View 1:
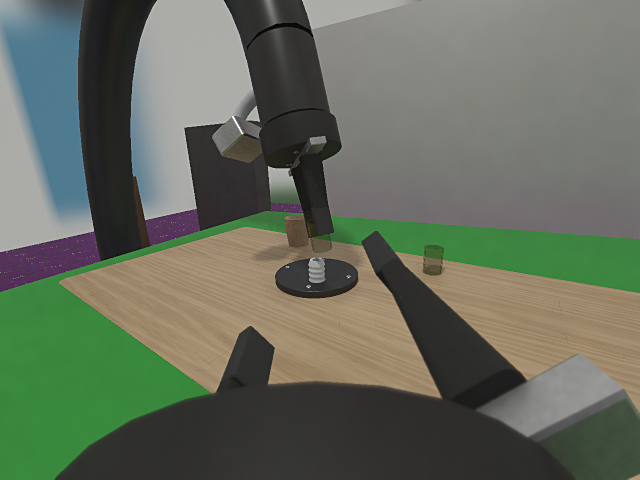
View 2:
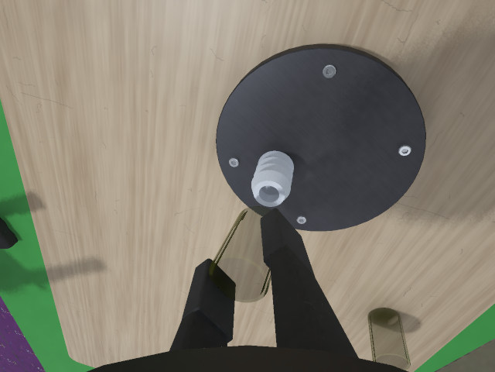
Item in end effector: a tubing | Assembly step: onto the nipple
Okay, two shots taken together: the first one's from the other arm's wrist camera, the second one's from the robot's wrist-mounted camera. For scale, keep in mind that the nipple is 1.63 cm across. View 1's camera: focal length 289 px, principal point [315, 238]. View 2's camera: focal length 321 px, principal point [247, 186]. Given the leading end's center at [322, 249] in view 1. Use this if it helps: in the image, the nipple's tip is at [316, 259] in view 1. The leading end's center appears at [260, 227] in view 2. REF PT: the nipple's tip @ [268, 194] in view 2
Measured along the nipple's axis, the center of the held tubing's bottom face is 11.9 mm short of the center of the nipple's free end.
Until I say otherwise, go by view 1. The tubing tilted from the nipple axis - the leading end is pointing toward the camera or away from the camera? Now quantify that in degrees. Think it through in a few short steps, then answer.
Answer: If it were straight, the tubing would be seen about 71° from end-on
It's seen about 70° from end-on
Its rear end leans 71 - 70 = 1° toward the camera, so its leading end points away from the camera
=> away, 1°
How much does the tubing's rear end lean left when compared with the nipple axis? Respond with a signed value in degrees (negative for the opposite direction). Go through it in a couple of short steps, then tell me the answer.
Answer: Leading end at [322, 249]
10 mm back along its center line: [320, 239]
If it were straight, that would be at [322, 239]
The difference has a component of 1.5 px left
At about 1.07 px/mm, that's 1.5 / 1.07 = 1.4 mm
Its rear end leans asin(1.4 / 10) = 8° that way, so its leading end points right
=> 8
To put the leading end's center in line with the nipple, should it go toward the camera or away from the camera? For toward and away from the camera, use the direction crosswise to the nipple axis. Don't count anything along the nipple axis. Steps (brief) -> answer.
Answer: View 1: leading end at [322, 249], nipple at [316, 259]
View 2: leading end at [260, 227], nipple at [268, 194]
Let g be the gap along the axis, d the offset away from view 1's camera, and s the offset to the right in view 1
s ≈ 6.2 mm
In view 1 it looks 9.7 mm out along the axis: 0.93 g + 0.36 d = 9.7
In view 2 it looks -0.1 mm across the axis (right is positive): 0.85 d + 0.53 s = -0.1
Solving: g = 12.0 mm, d = -4.0 mm
=> away
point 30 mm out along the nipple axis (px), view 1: [315, 229]
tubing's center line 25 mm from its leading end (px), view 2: [241, 272]
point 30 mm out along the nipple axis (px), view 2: [255, 248]
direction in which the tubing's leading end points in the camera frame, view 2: [0.28, -0.45, 0.85]
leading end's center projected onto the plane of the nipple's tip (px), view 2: [265, 208]
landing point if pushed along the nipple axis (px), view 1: [322, 260]
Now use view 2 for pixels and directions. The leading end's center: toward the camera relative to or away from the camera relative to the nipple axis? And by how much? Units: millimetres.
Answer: away, 7.3 mm
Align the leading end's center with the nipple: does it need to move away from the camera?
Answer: no
